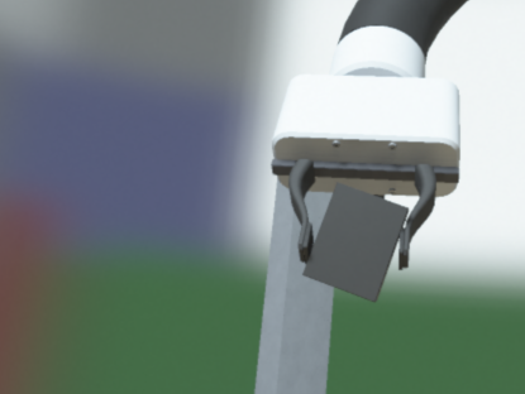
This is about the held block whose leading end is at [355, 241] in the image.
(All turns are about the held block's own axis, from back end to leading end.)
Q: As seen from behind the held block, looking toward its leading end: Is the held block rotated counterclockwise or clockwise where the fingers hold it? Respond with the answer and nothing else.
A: Counterclockwise
